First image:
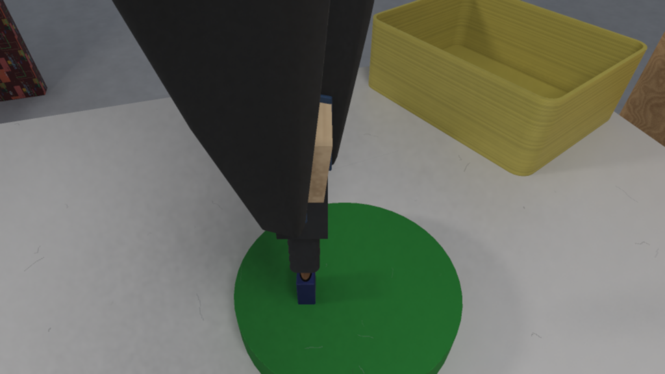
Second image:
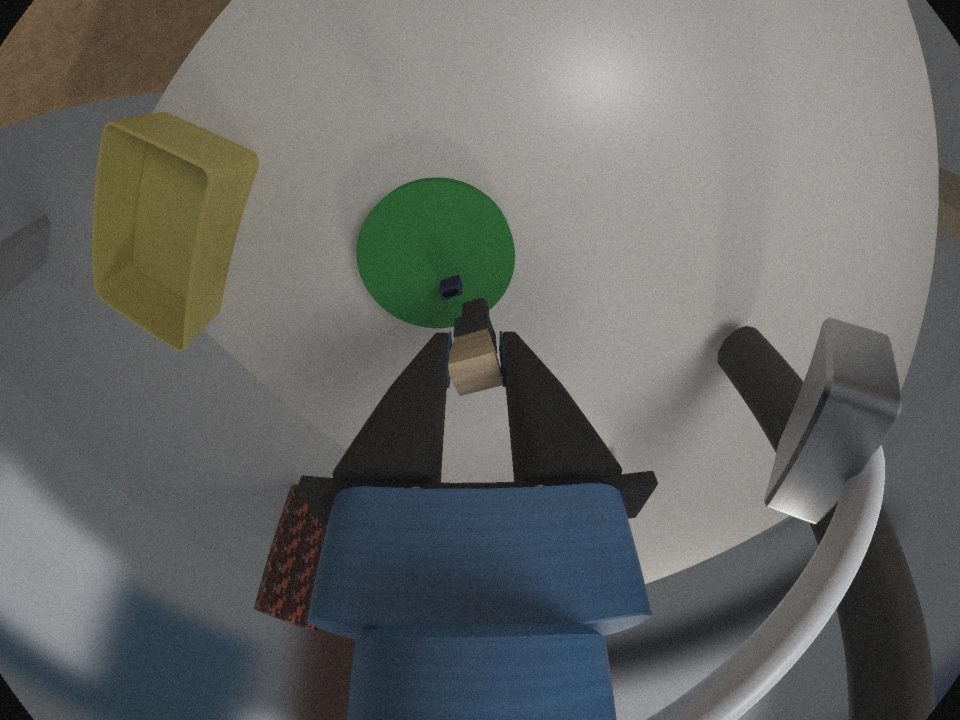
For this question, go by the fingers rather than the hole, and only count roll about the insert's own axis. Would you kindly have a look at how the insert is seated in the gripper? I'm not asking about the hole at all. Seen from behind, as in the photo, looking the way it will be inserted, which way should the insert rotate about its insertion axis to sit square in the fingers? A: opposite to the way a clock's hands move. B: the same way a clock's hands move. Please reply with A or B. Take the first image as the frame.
B
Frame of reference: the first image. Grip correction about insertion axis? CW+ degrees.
+18°
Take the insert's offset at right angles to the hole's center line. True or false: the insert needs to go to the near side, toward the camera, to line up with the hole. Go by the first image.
False
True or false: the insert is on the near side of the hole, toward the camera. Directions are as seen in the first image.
True
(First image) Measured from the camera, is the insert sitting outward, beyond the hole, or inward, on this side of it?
Inward
